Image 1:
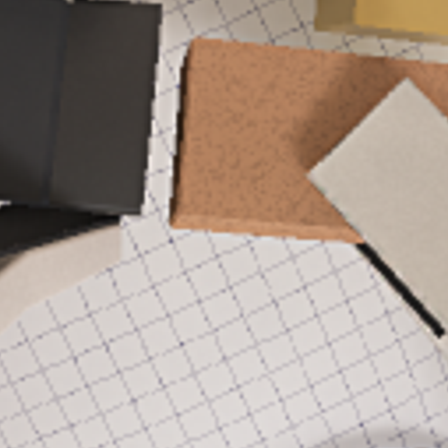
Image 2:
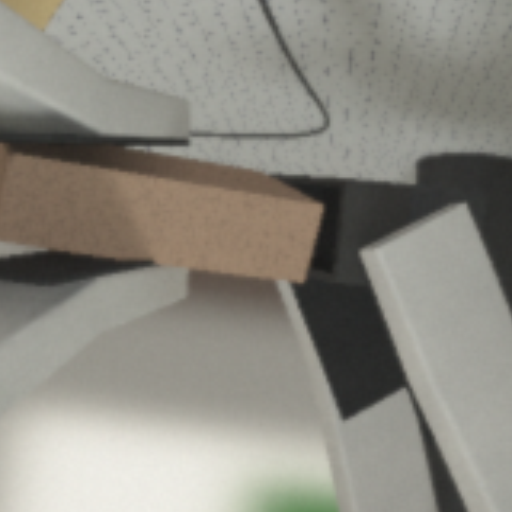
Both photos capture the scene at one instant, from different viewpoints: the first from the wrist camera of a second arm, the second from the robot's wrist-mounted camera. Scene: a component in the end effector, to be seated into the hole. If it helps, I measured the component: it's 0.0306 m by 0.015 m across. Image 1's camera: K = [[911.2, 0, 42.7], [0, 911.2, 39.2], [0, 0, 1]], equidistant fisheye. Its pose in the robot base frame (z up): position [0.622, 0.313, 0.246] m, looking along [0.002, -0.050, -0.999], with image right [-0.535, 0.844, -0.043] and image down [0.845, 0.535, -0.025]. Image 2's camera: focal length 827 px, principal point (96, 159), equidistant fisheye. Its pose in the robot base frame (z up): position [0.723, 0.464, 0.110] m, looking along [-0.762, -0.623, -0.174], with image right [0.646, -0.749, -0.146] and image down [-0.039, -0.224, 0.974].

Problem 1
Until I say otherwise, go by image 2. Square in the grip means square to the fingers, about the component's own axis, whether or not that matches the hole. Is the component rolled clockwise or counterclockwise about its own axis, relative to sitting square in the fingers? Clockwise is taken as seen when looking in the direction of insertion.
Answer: clockwise

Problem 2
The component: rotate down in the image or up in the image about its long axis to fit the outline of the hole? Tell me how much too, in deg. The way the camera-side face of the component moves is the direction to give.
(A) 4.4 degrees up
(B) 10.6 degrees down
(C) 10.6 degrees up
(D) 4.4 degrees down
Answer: C

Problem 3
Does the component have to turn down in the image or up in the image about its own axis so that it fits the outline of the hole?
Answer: up

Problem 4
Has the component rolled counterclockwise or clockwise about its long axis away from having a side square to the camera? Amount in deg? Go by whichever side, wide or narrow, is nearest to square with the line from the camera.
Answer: 11.4 degrees clockwise

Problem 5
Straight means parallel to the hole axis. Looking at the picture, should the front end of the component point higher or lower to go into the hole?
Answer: higher

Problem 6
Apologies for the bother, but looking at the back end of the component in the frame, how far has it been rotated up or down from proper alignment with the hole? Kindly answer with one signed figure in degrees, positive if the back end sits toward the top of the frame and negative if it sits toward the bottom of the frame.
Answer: +4.5°

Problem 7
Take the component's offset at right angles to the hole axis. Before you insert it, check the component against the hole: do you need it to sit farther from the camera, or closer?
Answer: Farther
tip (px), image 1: (179, 134)
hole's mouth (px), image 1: (152, 114)
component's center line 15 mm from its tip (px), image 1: (263, 142)
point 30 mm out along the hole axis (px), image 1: (322, 129)
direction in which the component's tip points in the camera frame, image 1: [-0.99, -0.10, 0.07]
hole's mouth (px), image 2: (298, 223)
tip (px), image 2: (283, 223)
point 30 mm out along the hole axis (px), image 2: (159, 214)
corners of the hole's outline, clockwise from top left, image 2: (269, 181), (340, 186), (332, 274), (262, 254)
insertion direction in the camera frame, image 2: [0.97, 0.09, 0.22]
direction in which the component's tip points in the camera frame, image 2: [0.96, 0.16, 0.22]
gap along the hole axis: 5.0 mm
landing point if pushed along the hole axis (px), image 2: (305, 224)
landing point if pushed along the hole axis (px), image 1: (150, 131)
